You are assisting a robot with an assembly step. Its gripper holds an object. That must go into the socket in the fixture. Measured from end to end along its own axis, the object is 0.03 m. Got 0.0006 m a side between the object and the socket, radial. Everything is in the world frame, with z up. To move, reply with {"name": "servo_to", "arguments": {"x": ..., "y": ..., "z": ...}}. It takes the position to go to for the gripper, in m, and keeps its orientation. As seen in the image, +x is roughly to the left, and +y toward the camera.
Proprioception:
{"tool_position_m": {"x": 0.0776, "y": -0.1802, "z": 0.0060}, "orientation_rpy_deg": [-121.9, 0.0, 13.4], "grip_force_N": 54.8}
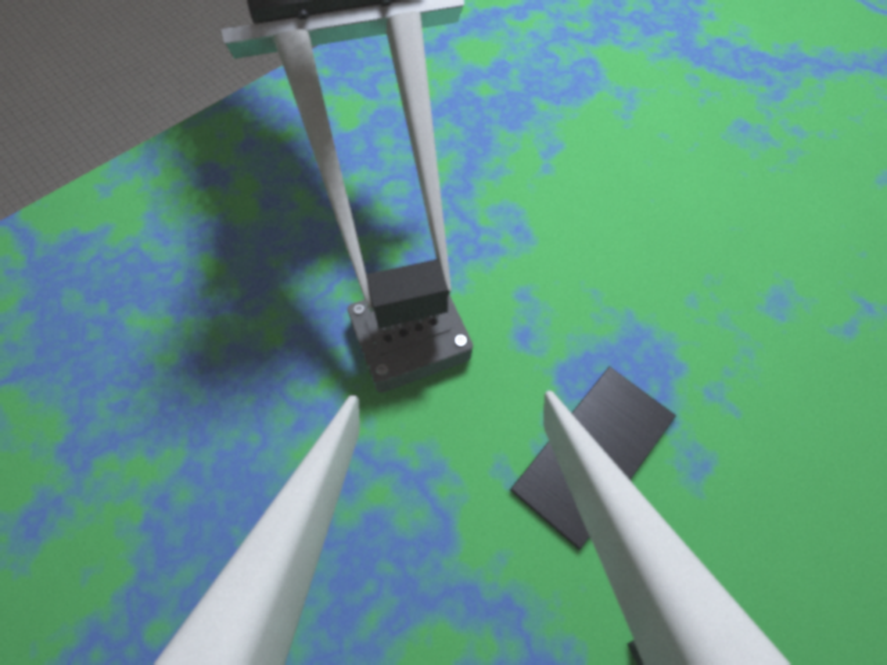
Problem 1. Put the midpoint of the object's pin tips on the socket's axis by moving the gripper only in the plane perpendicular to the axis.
{"name": "servo_to", "arguments": {"x": 0.0789, "y": -0.1800, "z": 0.0060}}
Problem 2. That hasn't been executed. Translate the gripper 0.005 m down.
{"name": "servo_to", "arguments": {"x": 0.0776, "y": -0.1802, "z": 0.0010}}
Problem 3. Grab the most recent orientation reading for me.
[-121.9, 0.0, 13.4]
